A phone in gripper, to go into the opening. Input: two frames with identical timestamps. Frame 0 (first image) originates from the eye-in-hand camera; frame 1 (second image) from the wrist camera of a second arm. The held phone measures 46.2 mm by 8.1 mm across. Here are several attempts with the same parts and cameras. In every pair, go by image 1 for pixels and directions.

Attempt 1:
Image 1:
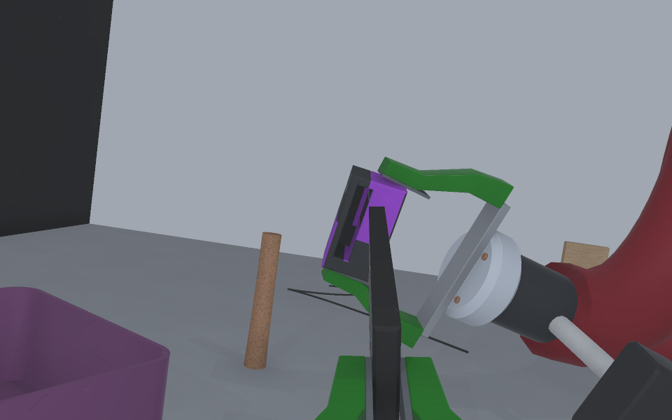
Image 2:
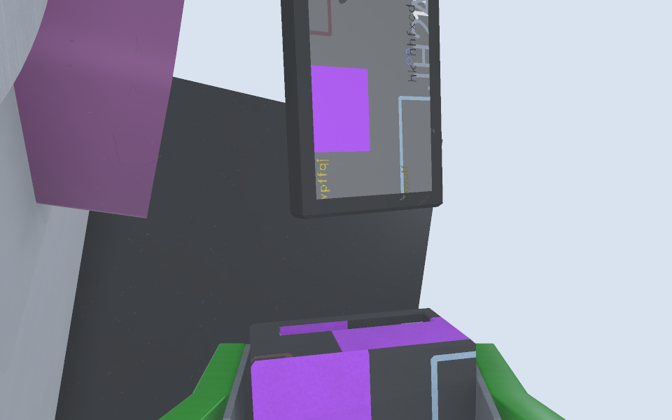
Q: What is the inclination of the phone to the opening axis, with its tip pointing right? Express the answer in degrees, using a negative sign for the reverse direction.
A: 0

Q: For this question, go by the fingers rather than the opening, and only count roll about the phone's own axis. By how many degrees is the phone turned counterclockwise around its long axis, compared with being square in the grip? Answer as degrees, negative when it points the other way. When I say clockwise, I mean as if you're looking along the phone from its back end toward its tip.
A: 0

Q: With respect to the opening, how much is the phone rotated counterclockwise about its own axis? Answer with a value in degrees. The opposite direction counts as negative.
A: 18

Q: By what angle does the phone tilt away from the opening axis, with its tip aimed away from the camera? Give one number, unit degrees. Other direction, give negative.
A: 0
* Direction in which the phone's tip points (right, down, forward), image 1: [0.05, -0.27, 0.96]

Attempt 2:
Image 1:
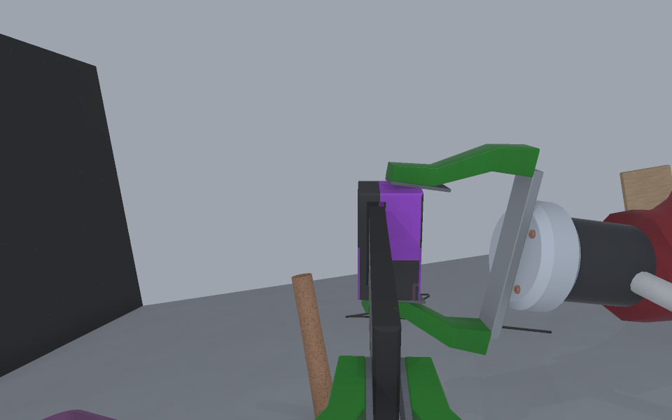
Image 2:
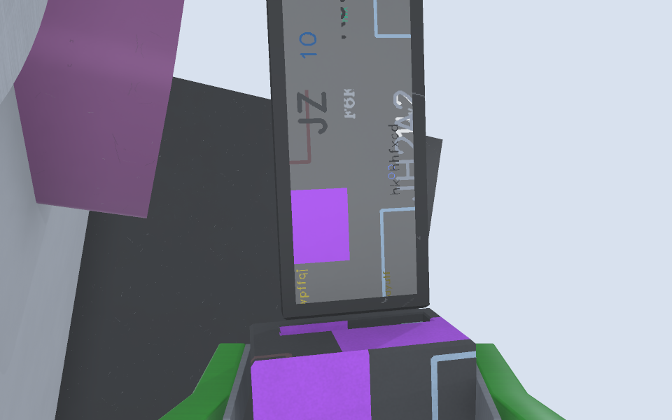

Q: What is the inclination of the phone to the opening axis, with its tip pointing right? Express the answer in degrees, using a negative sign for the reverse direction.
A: 0

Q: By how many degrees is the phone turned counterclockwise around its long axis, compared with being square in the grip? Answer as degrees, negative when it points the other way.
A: 0

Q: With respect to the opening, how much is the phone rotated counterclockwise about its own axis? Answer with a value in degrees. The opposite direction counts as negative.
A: 0

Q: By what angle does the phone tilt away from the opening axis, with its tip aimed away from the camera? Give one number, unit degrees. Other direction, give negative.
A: 0
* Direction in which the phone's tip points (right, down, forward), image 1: [0.05, -0.27, 0.96]
